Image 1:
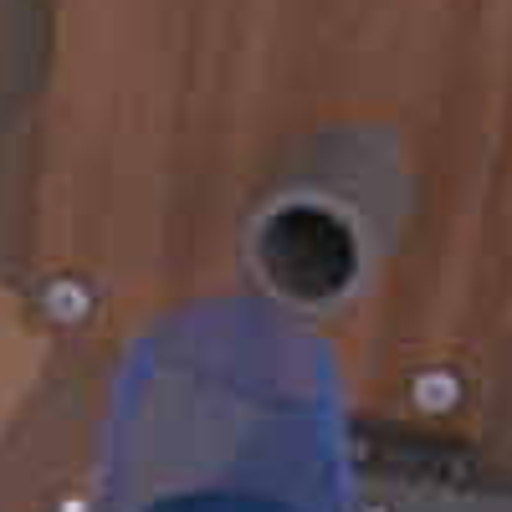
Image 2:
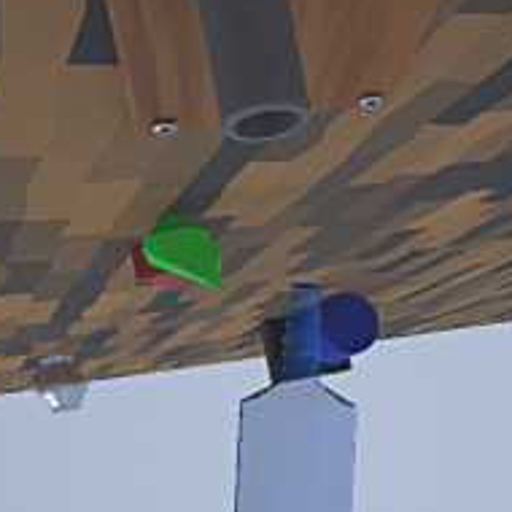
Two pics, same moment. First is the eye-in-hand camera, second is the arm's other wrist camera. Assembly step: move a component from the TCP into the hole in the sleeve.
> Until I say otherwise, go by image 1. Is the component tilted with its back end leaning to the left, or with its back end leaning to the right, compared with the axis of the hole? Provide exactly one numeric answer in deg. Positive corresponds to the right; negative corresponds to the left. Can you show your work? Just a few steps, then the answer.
Tip at (235, 311)
30 mm back along its center line: (225, 496)
If it were straight, that would be at (112, 481)
The difference has a component of 109.7 px to the right
At about 15.02 px/mm, that's 109.7 / 15.02 = 7.3 mm
Its back end leans asin(7.3 / 30) = 14° that way, so its tip points to the left
Final answer: 14
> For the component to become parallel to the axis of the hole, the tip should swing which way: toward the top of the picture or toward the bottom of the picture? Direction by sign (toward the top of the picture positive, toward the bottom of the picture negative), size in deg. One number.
-1
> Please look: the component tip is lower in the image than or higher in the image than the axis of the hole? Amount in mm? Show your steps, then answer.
Tip at (235, 311), hole at (307, 253)
Gap along the axis ≈ 21.6 mm
Pushed straight in, it lands at (299, 223)
Its miss has a component of 30.1 px toward the top of the picture
Scale that way ≈ 10.49 px/mm
Offset = 30.1 / 10.49 = 2.9 mm
Final answer: 2.9 mm higher
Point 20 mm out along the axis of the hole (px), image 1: (250, 337)
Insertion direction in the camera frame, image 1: [0.20, -0.34, 0.92]
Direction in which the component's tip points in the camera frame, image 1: [-0.04, -0.37, 0.93]
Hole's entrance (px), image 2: (267, 124)
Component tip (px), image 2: (305, 285)
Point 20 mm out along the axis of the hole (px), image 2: (296, 271)
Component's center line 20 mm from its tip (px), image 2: (297, 431)
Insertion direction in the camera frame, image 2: [-0.19, -0.98, 0.00]
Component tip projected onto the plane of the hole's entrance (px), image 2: (274, 131)
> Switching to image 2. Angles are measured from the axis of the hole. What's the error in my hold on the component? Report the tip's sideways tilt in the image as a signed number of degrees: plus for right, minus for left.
14°
